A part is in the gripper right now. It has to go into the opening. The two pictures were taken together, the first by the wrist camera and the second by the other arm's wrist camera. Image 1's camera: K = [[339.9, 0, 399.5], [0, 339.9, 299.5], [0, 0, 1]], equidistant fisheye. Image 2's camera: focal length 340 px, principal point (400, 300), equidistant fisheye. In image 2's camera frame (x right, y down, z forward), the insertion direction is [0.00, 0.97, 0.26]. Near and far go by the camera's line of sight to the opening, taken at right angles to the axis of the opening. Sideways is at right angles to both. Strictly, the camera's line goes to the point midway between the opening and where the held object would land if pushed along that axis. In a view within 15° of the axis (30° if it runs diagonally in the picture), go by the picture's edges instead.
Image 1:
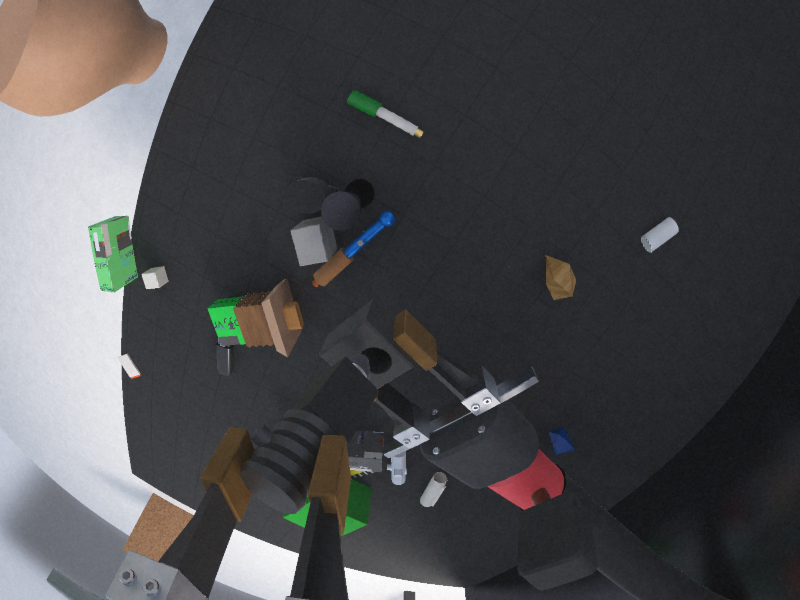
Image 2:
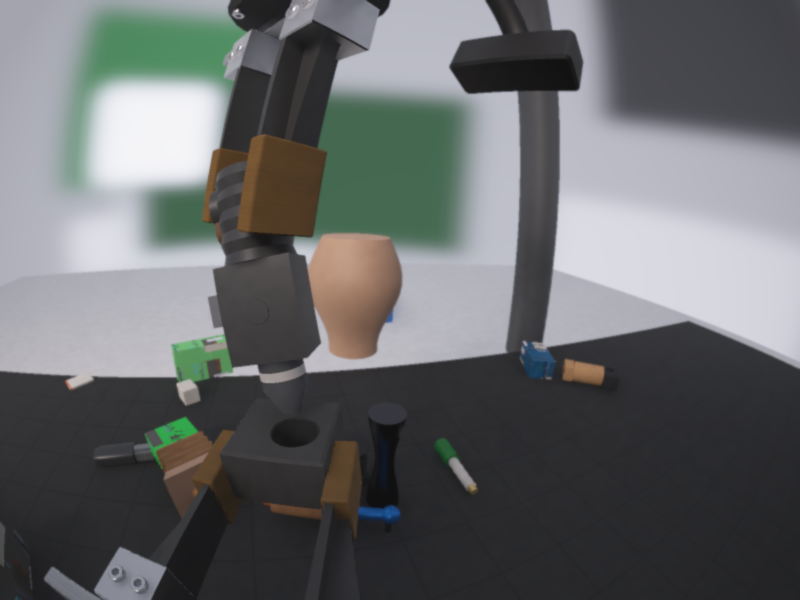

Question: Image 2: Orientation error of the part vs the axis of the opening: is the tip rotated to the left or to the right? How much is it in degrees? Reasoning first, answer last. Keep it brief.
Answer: Tip at (292, 410)
50 mm back along its center line: (261, 264)
If it were straight, that would be at (275, 263)
The difference has a component of 14.3 px to the left
At about 3.18 px/mm, that's 14.3 / 3.18 = 4.5 mm
Its rear end leans asin(4.5 / 50) = 5° that way, so its tip points to the right
Final answer: 5° right
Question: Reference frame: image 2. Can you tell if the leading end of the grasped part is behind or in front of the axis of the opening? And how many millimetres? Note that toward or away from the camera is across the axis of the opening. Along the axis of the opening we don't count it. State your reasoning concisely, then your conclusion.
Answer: Image 2: tip at (292, 410), opening at (294, 431)
Image 1: tip at (362, 359), opening at (375, 360)
Let g be the gap along the axis, d the offset away from image 2's camera, and s the offset to the right in image 2
s ≈ 0.5 mm
In image 2 it looks 7.2 mm out along the axis: 0.81 g + 0.59 d = 7.2
In image 1 it looks -6.2 mm across the axis (right is positive): -0.97 d + 0.26 s = -6.2
Solving: g = 4.1 mm, d = 6.5 mm
Final answer: 6.5 mm behind
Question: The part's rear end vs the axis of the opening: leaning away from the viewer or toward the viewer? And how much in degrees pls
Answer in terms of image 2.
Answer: 12° away
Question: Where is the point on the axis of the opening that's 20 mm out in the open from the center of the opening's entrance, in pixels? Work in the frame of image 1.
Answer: (369, 387)
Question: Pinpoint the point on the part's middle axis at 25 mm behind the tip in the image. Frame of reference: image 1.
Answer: (339, 392)
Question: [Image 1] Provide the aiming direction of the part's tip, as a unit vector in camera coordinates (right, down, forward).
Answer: [0.31, -0.42, 0.85]
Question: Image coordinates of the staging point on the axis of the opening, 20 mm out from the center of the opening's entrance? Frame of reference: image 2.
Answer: (285, 379)
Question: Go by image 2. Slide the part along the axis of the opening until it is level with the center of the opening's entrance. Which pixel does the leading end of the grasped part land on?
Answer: (294, 420)
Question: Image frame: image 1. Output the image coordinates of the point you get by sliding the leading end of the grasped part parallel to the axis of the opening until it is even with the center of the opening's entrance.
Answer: (364, 354)
